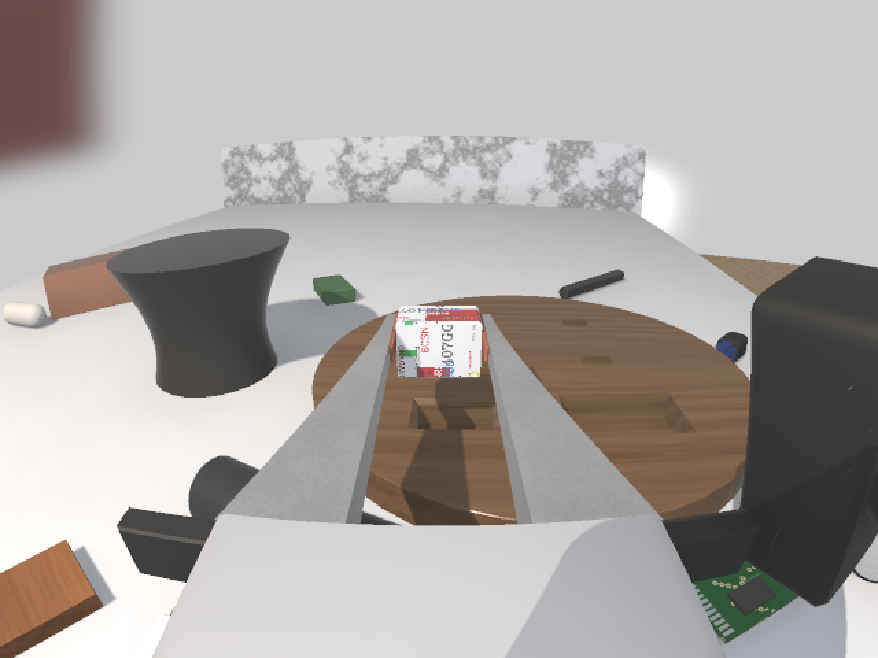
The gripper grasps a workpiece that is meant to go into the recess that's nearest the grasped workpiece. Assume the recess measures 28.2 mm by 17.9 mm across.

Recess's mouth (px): [454, 413]
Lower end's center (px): [438, 368]
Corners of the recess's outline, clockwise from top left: [418, 400], [492, 401], [495, 427], [414, 425]
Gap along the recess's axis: 19.2 mm
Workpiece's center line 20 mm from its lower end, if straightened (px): [438, 313]
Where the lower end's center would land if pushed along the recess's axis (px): [438, 415]

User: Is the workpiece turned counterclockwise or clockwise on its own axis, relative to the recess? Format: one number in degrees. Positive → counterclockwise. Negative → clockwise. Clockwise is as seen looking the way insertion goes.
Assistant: 2

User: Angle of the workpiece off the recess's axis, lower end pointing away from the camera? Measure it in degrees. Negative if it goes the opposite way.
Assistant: 0

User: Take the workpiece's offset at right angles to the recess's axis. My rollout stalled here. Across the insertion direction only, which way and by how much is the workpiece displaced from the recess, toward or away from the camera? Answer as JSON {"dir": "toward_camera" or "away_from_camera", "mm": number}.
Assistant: {"dir": "toward_camera", "mm": 1.8}

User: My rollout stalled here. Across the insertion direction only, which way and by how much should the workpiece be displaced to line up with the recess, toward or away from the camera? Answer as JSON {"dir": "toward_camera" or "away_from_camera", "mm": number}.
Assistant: {"dir": "away_from_camera", "mm": 1.8}
